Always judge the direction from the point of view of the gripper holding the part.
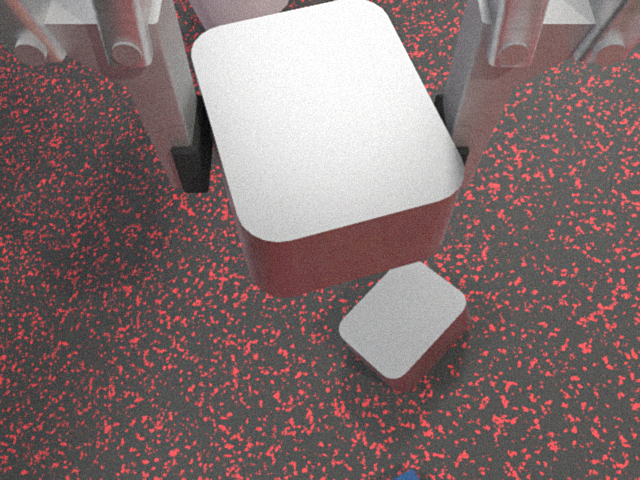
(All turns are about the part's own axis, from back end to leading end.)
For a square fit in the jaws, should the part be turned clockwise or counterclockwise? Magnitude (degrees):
Clockwise, 17.2°
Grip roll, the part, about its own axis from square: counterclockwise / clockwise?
Counterclockwise
